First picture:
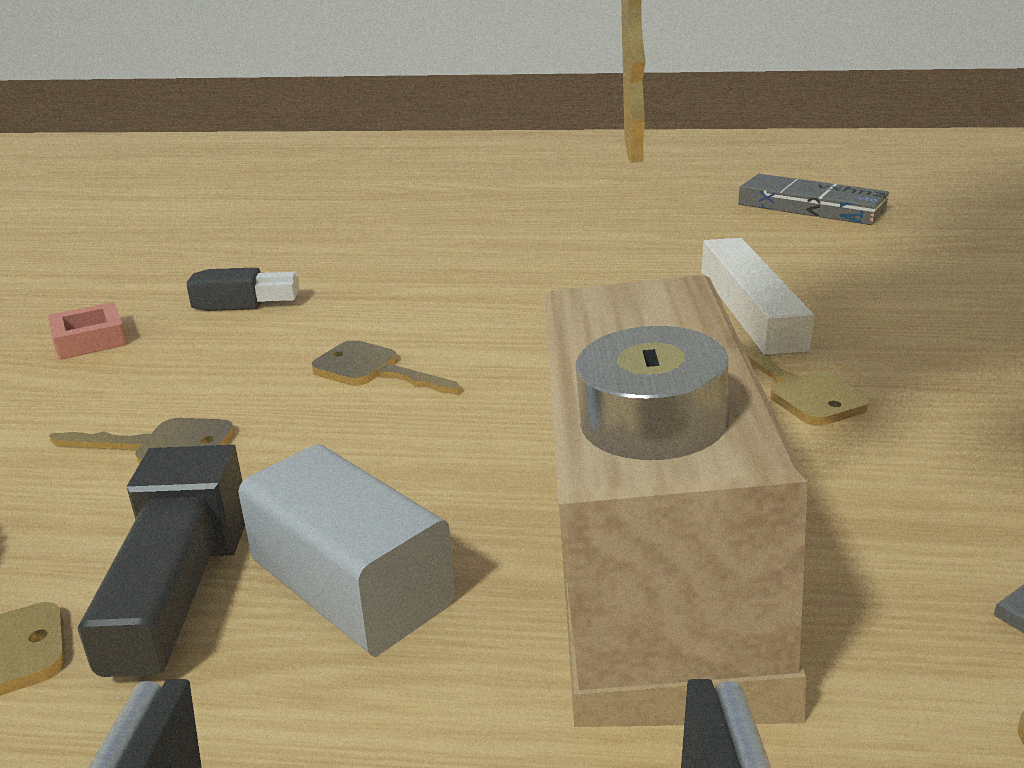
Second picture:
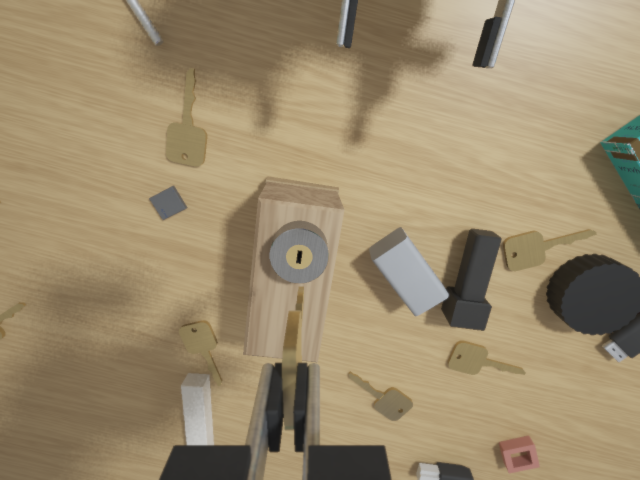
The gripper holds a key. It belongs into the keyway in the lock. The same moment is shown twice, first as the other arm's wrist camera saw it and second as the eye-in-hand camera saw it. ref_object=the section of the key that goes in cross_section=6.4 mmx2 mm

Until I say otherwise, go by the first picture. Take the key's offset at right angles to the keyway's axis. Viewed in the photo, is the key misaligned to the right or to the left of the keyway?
Left
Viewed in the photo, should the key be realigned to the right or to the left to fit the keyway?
Right
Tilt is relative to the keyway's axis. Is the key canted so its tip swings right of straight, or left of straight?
Left
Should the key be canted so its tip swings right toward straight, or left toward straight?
Right
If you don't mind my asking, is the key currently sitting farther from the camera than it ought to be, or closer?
closer
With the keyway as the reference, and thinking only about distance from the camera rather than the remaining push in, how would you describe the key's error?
Closer to the camera than the target
